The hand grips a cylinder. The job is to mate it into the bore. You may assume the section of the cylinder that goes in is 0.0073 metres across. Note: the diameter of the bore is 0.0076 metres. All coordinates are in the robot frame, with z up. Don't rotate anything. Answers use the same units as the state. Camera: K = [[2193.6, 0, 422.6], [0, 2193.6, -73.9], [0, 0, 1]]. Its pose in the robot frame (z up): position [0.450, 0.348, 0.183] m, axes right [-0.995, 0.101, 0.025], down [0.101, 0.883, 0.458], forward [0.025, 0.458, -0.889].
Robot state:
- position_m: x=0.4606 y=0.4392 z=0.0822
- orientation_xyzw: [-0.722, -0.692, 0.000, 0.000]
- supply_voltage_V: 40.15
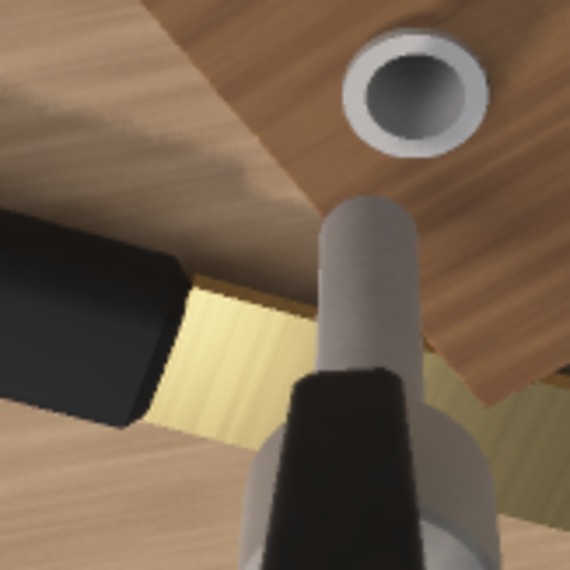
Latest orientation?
[-0.722, -0.692, 0.000, 0.000]
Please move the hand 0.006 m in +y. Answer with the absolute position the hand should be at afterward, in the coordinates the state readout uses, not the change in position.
x=0.4606 y=0.4452 z=0.0822
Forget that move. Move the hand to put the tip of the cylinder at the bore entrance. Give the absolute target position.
x=0.4561 y=0.4309 z=0.0763
